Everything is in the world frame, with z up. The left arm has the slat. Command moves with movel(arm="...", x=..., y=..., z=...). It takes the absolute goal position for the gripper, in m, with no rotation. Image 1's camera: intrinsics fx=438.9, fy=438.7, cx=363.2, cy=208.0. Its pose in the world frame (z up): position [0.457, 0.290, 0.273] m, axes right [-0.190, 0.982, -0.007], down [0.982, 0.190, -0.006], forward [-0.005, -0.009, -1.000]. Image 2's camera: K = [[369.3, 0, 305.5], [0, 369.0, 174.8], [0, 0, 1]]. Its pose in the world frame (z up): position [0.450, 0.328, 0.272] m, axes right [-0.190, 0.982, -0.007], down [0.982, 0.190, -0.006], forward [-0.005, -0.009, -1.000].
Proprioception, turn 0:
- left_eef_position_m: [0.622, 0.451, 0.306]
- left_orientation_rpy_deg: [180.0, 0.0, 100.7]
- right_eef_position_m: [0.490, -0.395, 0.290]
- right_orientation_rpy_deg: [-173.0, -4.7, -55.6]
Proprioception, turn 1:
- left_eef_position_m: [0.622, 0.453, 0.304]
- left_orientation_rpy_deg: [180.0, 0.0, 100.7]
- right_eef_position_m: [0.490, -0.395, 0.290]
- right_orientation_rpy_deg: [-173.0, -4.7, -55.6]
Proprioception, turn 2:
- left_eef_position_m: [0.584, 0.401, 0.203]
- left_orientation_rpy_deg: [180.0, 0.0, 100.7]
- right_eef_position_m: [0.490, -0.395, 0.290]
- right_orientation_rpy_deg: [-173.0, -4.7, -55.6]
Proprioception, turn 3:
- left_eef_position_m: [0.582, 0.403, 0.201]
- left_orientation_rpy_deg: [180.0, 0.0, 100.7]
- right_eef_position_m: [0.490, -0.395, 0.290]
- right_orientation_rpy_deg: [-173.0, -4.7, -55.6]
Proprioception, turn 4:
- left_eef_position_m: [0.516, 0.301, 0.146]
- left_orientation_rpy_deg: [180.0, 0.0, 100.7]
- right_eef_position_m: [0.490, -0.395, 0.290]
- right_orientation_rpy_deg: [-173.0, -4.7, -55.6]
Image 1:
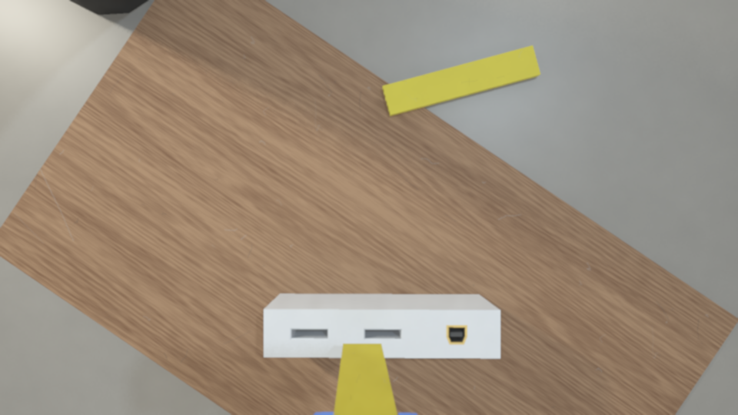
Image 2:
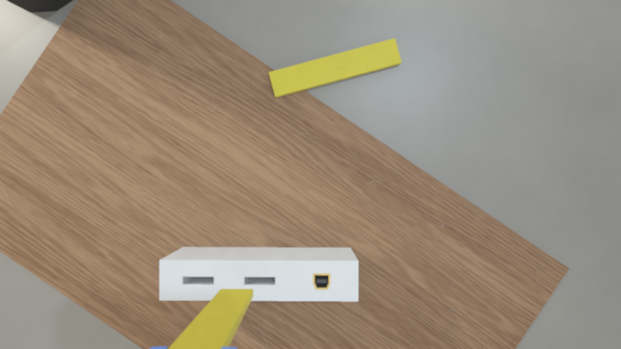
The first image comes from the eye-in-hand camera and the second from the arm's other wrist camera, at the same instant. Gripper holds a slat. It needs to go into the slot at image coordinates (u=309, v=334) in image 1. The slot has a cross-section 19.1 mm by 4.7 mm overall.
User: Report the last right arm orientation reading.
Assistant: [-173.0, -4.7, -55.6]
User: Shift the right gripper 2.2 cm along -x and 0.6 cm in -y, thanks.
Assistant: movel(arm="right", x=0.468, y=-0.401, z=0.290)
